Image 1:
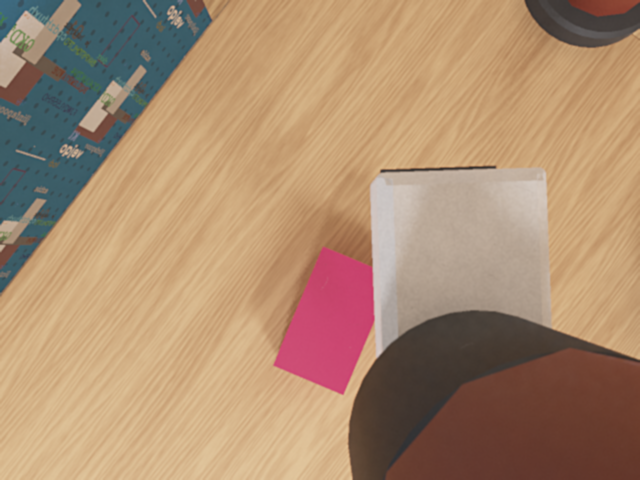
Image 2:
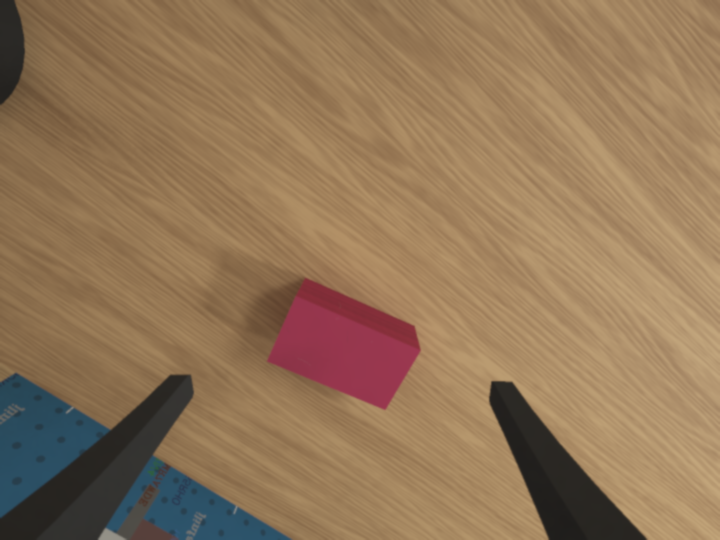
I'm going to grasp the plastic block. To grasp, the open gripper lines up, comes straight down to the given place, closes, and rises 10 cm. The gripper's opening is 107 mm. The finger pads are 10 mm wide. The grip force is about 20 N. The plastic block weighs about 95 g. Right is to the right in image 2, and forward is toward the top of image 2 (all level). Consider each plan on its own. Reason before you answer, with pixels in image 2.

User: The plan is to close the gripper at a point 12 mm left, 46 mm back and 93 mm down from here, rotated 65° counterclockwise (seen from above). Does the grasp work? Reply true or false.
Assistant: Open fingertips: [301, 419] and [370, 288]
Their height above the table: 8 mm
Way in: clear.
The fingers overlap it by 23 mm from their tips.
Width at the pads: 44 mm
Once gripped, the pads press on it head-on.
Weight: about 95 g
Center of mass: [344, 342], 0 mm horizontally from the middle of where it's gripped
The pads can hold that.
Answer: true

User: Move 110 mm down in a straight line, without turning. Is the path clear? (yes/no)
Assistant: Path of the gripper's tip: [339, 387] to [353, 282]
Height above the table: 101 mm to -9 mm
After 101 mm, a finger hits the table at [438, 294].
Answer: no

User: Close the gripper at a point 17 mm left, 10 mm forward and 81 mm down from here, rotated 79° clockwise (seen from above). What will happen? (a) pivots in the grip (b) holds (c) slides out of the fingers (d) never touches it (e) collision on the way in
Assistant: Open fingertips: [298, 188] and [339, 365]
Their height above the table: 20 mm
Way in: a finger hits the plastic block at [346, 381].
Answer: e

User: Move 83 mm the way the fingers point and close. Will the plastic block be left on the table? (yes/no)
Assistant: Open fingertips: [259, 297] and [444, 299]
Their height above the table: 18 mm
Way in: clear.
The fingers overlap it by 12 mm from their tips.
They meet a corner or a slope.
That's too steep for friction to hold.
Answer: yes

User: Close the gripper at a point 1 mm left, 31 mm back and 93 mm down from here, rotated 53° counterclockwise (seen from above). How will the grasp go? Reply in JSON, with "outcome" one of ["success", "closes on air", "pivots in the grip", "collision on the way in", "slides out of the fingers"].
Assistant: Open fingertips: [302, 394] and [405, 275]
Their height above the table: 8 mm
Way in: clear.
The fingers overlap it by 22 mm from their tips.
Width at the pads: 48 mm
Once gripped, the pads press on it about 10° from head-on.
Weight: about 95 g
Center of mass: [344, 342], 3 mm horizontally from the middle of where it's gripped
The pads can hold that.
Answer: {"outcome": "success"}

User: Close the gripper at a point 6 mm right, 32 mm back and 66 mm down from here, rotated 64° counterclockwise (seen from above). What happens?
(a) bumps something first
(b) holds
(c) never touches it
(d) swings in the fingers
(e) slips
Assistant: Open fingertips: [322, 431] and [408, 283]
Their height above the table: 35 mm
Way in: clear.
Between the pads: nothing. They close 4 mm short of it.
Answer: c

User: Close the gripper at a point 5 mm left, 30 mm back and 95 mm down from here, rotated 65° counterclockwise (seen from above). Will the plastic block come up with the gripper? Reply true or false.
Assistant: Open fingertips: [311, 398] and [382, 262]
Their height above the table: 6 mm
Way in: clear.
The fingers overlap it by 25 mm from their tips.
Width at the pads: 44 mm
Once gripped, the pads press on it head-on.
Weight: about 95 g
Center of mass: [344, 342], 1 mm horizontally from the middle of where it's gripped
The pads can hold that.
Answer: true

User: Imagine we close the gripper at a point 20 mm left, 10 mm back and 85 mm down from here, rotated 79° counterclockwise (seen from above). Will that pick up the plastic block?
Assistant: Open fingertips: [304, 387] and [334, 224]
Their height above the table: 16 mm
Way in: clear.
The fingers overlap it by 15 mm from their tips.
Width at the pads: 50 mm
Once gripped, the pads press on it about 20° from head-on.
Weight: about 95 g
Center of mass: [344, 342], 20 mm horizontally from the middle of where it's gripped
The pads can hold that.
Answer: Yes.
